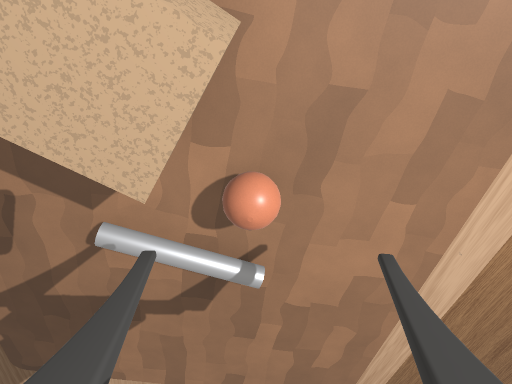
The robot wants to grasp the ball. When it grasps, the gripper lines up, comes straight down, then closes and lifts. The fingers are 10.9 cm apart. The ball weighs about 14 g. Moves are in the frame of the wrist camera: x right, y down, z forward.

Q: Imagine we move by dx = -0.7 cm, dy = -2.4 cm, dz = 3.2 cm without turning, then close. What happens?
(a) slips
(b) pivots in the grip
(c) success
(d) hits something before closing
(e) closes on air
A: c

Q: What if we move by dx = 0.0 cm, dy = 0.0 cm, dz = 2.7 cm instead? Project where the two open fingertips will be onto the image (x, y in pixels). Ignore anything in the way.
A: (170, 244) and (360, 247)

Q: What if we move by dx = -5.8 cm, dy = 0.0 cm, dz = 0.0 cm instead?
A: (40, 253) and (259, 256)

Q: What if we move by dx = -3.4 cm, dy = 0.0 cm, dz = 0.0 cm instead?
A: (87, 252) and (307, 255)

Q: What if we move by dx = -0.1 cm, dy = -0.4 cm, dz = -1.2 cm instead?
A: (145, 249) and (385, 252)

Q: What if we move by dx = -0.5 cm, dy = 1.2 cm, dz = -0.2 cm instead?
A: (145, 277) and (370, 281)

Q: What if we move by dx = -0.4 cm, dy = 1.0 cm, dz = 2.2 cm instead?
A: (161, 262) and (355, 266)

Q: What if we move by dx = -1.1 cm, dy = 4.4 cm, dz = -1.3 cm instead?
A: (122, 355) and (363, 361)

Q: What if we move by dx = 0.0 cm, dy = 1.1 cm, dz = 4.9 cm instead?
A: (179, 255) and (348, 258)
